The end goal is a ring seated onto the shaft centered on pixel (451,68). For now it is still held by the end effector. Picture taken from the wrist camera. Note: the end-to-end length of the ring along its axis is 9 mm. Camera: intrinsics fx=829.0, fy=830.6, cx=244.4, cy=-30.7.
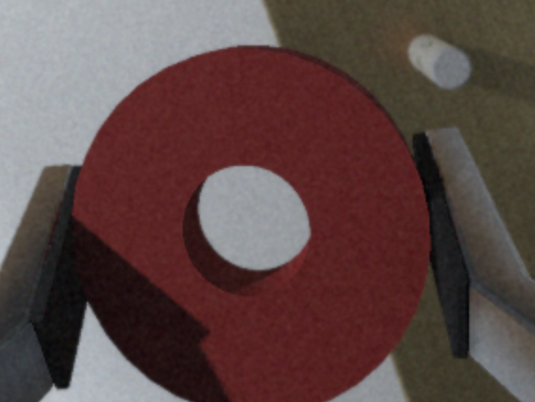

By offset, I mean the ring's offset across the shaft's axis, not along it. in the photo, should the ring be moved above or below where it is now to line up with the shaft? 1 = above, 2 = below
1
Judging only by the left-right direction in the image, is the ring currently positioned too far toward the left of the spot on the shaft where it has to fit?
Yes
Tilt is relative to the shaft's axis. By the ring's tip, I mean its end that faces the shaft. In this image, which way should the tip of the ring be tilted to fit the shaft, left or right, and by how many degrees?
Left, 6 degrees
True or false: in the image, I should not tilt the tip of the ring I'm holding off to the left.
False
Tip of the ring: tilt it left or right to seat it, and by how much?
Left by 6°
